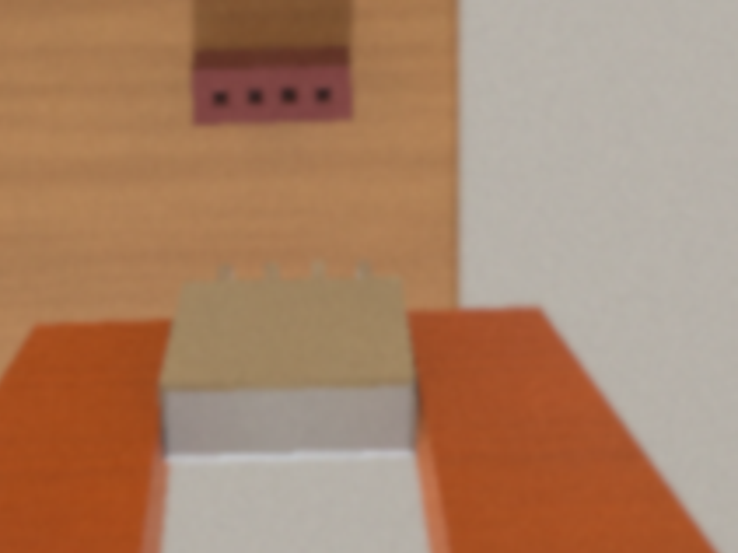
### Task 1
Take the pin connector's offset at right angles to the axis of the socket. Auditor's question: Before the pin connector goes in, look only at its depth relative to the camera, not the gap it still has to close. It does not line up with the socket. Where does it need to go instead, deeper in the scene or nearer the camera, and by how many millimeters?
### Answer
Deeper in the scene, 1.6 mm
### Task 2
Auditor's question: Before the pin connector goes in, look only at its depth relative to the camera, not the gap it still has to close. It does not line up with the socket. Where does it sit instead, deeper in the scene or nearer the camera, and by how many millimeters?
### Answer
Nearer the camera, 1.6 mm
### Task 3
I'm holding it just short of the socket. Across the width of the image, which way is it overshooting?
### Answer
To the right.
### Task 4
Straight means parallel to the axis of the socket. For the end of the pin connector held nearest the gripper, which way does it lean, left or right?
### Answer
left
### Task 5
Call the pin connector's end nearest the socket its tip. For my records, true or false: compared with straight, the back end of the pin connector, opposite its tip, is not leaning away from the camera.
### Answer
True
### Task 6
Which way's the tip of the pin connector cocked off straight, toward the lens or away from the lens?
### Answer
Away
